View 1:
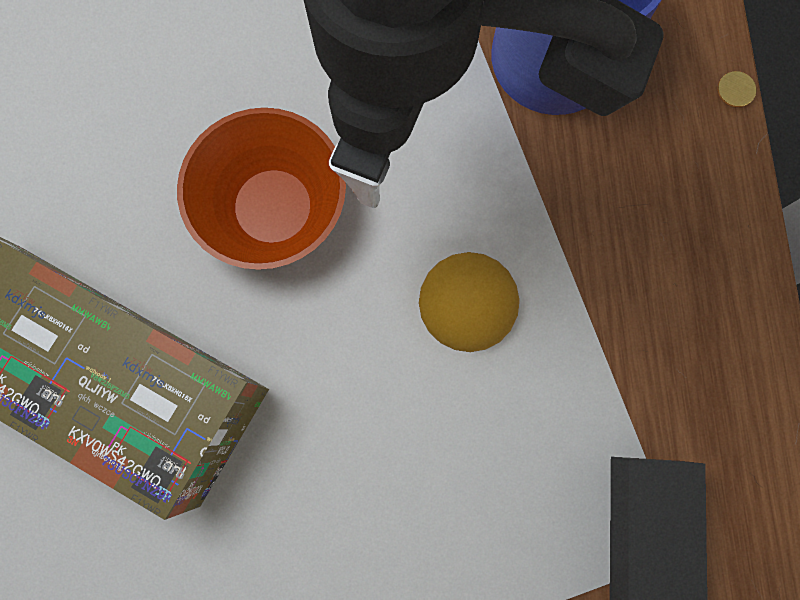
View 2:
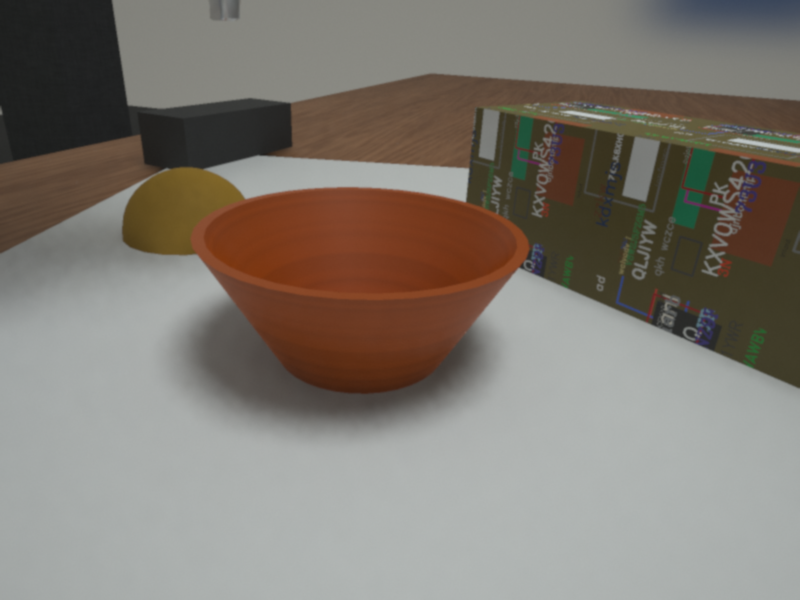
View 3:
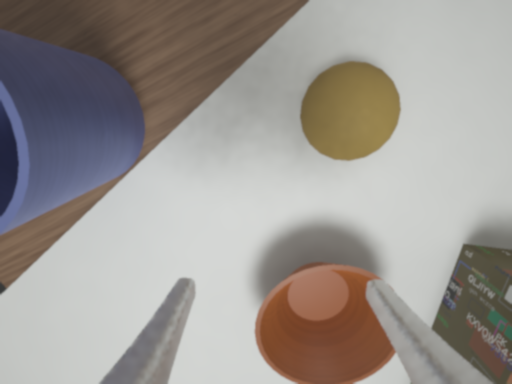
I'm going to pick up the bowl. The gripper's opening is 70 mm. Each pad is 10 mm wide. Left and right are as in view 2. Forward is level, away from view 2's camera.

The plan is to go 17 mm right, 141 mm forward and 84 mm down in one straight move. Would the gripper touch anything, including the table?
Yes.
